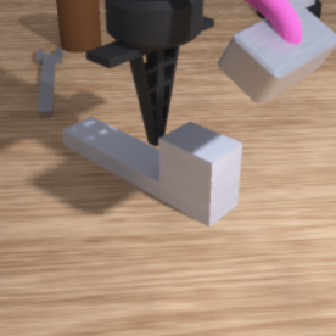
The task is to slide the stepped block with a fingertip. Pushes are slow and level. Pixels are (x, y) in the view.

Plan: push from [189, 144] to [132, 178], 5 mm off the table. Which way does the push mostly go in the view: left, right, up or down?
left

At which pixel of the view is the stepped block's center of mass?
[165, 164]

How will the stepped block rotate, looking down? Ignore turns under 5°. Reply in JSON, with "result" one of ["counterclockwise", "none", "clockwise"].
{"result": "counterclockwise"}
